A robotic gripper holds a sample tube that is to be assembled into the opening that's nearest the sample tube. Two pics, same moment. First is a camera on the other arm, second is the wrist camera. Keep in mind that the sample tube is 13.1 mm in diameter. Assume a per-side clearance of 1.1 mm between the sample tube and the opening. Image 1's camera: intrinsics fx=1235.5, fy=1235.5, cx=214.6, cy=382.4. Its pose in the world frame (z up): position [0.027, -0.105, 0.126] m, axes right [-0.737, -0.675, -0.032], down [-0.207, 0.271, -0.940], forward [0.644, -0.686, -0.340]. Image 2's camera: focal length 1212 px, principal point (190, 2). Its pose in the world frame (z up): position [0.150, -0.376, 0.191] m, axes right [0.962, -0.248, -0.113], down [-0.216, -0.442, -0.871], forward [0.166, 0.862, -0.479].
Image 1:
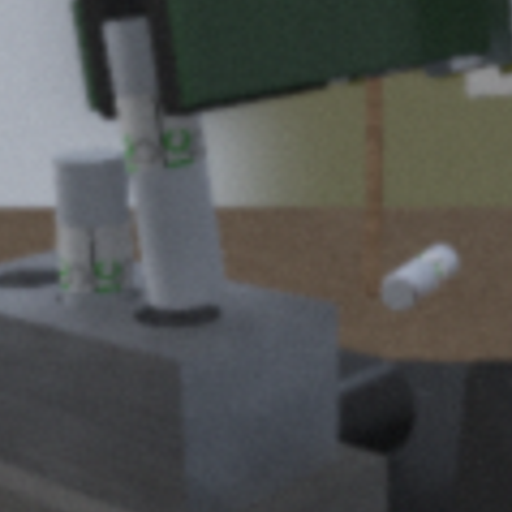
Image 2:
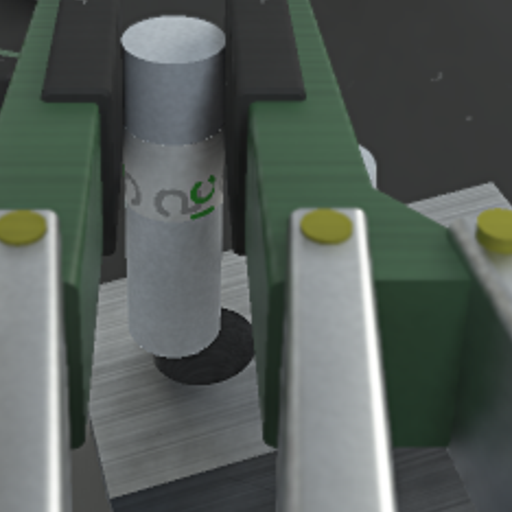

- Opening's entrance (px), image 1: (178, 314)
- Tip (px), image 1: (188, 301)
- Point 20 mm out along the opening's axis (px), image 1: (173, 198)
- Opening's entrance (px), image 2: (204, 344)
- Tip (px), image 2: (174, 328)
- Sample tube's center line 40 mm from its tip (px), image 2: (173, 81)
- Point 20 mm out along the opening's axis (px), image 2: (188, 235)
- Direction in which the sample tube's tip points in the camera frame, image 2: [0.00, 0.90, 0.43]
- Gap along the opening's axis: 3.3 mm
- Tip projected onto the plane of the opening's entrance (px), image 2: (176, 345)
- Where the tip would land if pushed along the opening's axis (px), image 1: (189, 319)

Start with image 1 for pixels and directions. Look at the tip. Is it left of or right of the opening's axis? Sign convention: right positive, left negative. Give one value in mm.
1.9

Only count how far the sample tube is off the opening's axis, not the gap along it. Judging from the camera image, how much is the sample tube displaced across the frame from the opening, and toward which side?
1.9 mm toward the right

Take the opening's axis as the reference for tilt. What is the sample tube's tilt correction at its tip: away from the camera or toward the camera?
The tip needs 4° away from the camera.

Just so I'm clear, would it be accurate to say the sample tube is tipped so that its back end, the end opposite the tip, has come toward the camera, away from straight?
No

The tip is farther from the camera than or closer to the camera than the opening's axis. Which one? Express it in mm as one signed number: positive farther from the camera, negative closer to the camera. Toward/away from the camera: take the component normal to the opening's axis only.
-3.5

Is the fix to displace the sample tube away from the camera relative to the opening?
Yes

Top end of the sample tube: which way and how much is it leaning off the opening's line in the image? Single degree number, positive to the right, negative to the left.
-6°
